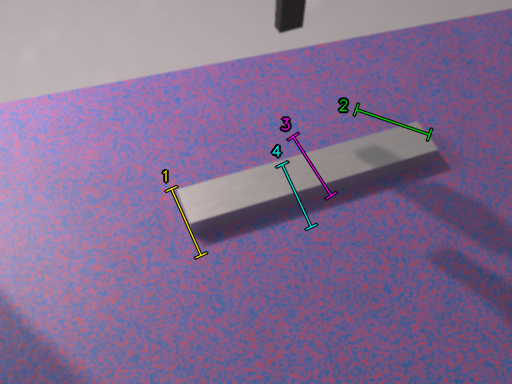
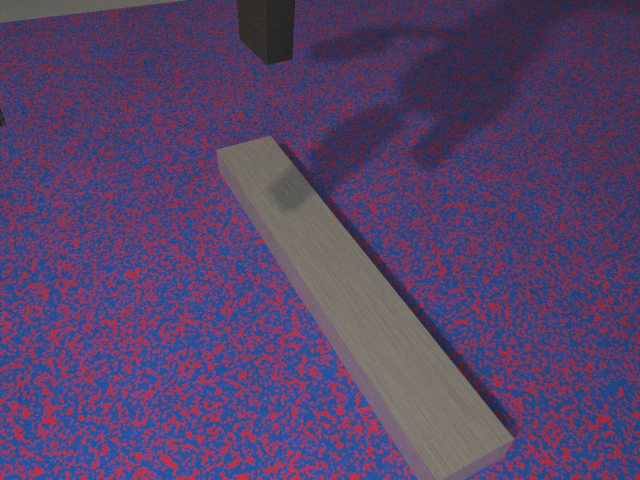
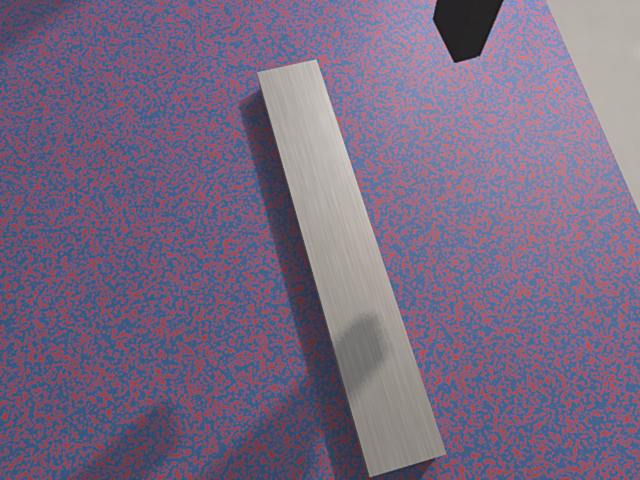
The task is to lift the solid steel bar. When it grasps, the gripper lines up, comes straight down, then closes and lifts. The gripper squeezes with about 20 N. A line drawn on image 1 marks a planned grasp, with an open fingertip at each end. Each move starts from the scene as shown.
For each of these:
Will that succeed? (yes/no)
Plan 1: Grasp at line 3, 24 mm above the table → no
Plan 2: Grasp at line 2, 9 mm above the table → no
